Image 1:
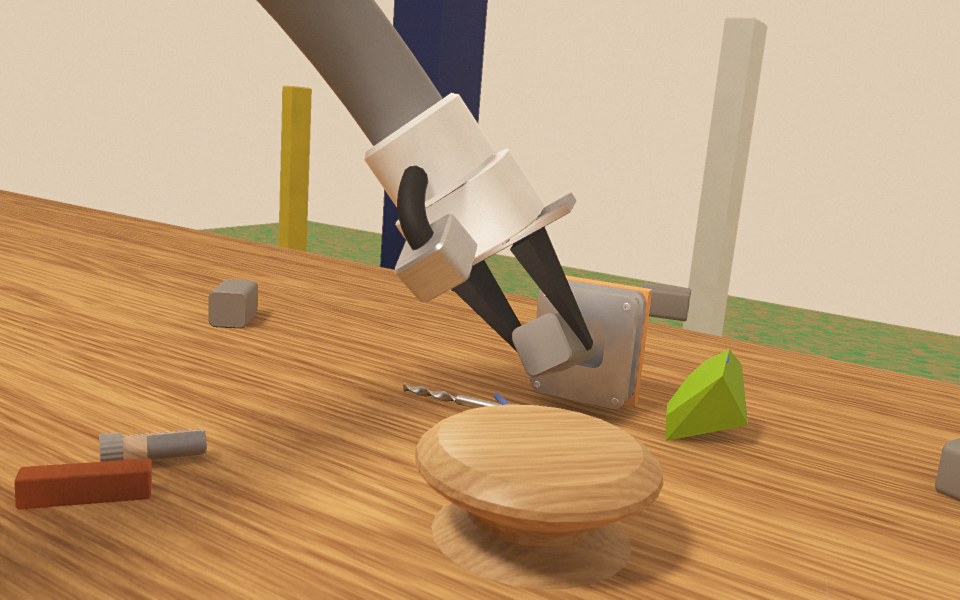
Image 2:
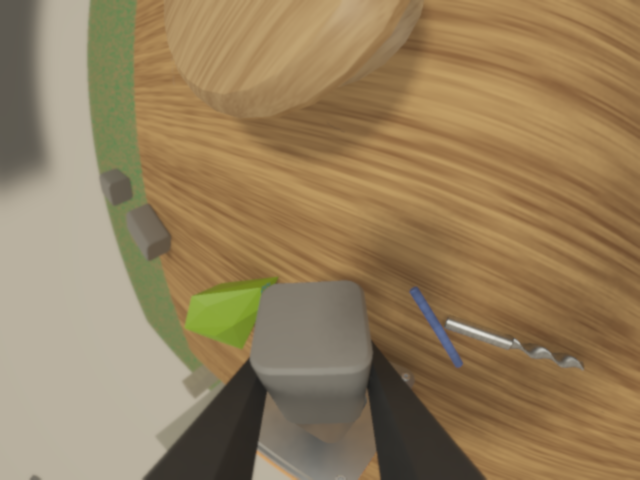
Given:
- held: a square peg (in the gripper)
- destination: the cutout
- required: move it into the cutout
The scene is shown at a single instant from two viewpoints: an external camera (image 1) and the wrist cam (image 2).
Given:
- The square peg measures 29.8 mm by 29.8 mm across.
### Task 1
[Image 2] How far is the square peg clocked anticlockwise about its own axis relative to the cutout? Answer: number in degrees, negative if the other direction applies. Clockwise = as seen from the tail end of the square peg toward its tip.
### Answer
+34
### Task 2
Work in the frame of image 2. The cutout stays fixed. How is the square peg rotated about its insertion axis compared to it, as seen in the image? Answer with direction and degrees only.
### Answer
counterclockwise 34 degrees
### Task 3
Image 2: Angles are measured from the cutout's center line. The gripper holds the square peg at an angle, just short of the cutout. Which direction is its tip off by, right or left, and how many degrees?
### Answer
Right, 4 degrees
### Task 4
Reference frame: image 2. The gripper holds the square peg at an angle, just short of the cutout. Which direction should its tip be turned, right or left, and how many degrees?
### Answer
Left, 4 degrees
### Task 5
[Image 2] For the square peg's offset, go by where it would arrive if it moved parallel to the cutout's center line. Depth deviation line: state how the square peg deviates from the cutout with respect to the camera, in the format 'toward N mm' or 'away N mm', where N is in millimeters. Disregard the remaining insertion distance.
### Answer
toward 4 mm
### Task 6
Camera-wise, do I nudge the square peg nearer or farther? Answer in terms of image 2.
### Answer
farther
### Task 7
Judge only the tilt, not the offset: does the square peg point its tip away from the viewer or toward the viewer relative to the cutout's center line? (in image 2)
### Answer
Away
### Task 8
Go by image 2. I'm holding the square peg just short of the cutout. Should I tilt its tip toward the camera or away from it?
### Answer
Toward the camera.
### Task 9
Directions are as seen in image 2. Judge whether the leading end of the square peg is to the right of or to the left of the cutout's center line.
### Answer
Left
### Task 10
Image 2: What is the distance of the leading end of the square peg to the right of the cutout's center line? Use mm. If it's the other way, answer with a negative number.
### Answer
-1
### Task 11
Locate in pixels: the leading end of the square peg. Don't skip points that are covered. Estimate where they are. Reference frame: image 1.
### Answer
(568,341)
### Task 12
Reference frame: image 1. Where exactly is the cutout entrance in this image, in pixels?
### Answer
(580,341)
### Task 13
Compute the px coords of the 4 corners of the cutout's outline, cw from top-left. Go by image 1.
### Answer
(559,312), (607,321), (601,369), (554,360)
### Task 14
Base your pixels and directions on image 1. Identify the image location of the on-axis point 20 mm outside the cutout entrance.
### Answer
(570,347)
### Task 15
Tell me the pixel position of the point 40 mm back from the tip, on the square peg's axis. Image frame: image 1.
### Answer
(545,344)
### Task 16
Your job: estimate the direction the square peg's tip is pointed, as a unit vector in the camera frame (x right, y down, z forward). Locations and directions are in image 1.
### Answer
[0.42, 0.00, 0.91]
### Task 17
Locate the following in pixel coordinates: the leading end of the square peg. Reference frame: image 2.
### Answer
(322,389)
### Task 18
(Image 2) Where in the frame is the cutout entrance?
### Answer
(325,404)
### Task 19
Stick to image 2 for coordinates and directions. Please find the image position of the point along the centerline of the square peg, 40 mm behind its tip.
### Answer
(313,336)
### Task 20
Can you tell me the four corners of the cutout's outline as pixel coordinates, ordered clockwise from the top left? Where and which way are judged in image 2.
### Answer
(316,367), (371,396), (335,448), (276,410)
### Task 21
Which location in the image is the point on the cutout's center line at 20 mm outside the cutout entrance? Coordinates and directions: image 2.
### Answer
(326,383)
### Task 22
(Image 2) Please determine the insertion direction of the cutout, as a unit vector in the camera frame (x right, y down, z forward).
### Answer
[-0.01, 0.87, 0.49]
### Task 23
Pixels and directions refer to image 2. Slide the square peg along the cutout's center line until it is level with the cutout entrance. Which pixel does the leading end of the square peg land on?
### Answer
(321,412)
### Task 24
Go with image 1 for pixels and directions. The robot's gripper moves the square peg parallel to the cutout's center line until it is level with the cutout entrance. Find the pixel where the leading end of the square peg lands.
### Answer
(579,334)
